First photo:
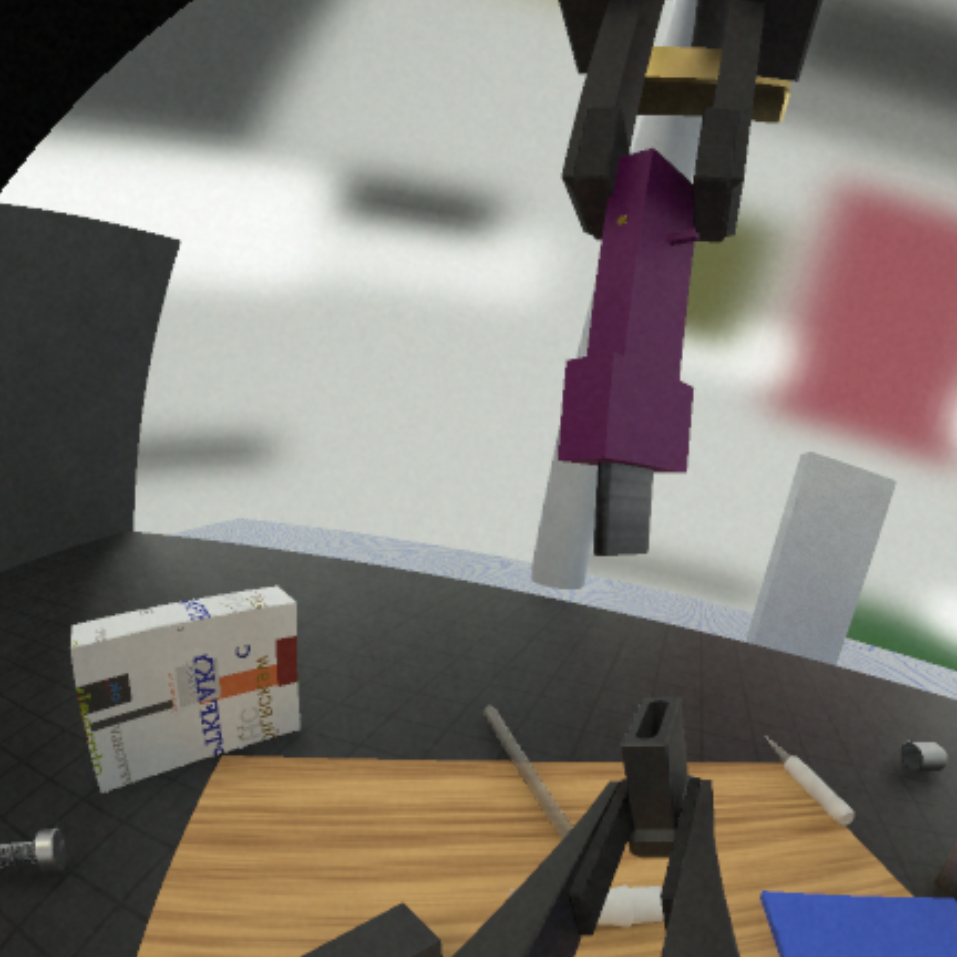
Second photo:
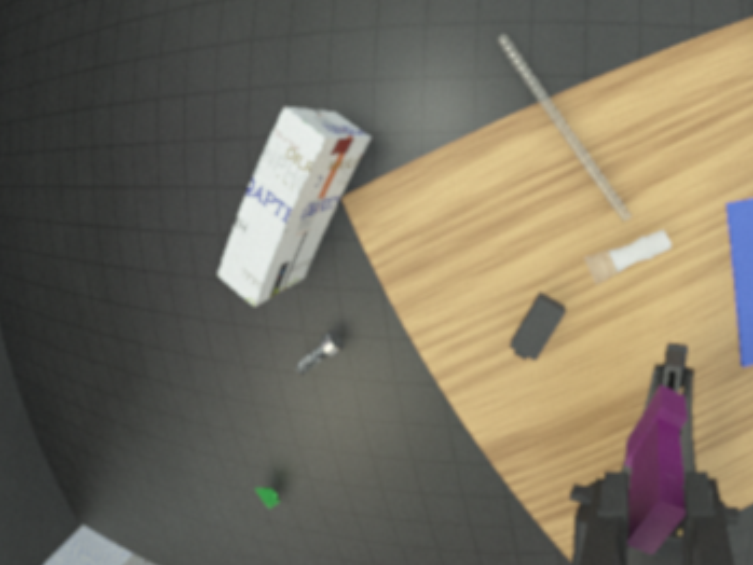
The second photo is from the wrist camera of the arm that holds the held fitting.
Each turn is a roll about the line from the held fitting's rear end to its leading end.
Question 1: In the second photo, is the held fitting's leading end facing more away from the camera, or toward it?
away
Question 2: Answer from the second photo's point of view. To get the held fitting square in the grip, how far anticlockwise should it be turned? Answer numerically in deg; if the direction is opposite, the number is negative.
28.1
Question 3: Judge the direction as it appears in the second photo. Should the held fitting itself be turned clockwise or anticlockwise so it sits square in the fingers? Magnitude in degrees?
anticlockwise, 28.1°
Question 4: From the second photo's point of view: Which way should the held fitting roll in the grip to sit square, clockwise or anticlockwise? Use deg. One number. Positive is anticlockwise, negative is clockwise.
28.1
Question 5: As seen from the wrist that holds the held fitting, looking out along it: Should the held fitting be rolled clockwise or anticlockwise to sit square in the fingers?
anticlockwise
